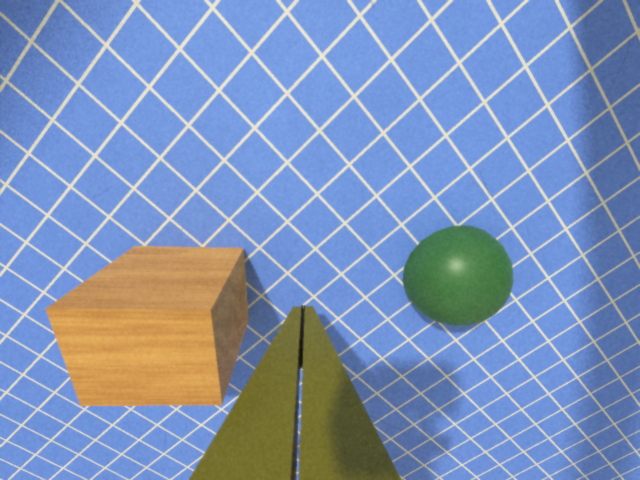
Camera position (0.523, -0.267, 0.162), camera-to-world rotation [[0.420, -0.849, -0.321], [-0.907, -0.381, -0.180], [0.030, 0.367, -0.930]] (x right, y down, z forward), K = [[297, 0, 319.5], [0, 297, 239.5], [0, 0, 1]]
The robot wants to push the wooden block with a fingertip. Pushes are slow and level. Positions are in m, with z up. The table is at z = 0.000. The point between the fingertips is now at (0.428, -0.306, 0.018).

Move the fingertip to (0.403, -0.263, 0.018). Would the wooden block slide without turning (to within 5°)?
No

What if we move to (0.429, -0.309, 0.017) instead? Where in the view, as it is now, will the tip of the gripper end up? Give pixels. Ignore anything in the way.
(309, 312)

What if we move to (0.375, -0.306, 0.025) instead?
(268, 387)
